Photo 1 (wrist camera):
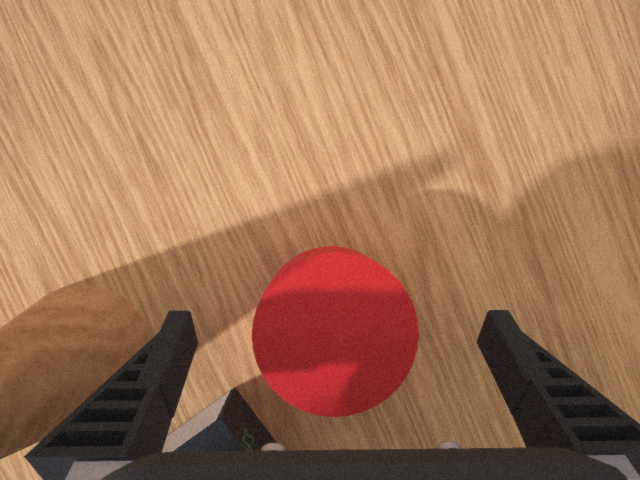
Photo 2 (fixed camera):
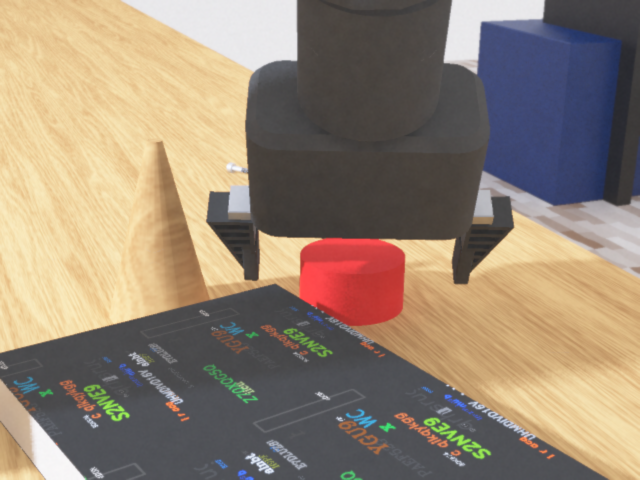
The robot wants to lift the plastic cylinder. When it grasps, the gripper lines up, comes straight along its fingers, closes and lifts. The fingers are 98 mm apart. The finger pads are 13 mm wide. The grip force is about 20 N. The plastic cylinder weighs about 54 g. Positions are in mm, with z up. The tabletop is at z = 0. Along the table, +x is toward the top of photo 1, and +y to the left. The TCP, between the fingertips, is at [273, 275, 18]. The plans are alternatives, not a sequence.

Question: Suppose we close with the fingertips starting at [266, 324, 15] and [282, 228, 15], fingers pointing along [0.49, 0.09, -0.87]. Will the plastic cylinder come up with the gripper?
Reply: Yes.

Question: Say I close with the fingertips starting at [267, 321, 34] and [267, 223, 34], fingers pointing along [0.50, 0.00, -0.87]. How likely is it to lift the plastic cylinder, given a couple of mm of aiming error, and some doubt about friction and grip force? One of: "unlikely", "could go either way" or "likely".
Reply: unlikely

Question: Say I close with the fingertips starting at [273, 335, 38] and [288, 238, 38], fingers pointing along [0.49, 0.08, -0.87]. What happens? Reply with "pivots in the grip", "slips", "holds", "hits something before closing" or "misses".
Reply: misses

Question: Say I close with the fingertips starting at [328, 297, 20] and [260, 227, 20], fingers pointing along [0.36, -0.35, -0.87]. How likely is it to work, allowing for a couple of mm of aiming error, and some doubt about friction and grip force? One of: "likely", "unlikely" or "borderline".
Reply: borderline

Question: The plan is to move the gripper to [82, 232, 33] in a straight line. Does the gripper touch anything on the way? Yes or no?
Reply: Yes

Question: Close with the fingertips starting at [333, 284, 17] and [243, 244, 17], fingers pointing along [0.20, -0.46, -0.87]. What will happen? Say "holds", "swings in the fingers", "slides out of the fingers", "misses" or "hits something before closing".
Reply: holds

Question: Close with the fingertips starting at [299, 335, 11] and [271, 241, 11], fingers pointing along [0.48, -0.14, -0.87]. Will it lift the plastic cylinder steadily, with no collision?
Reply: No.
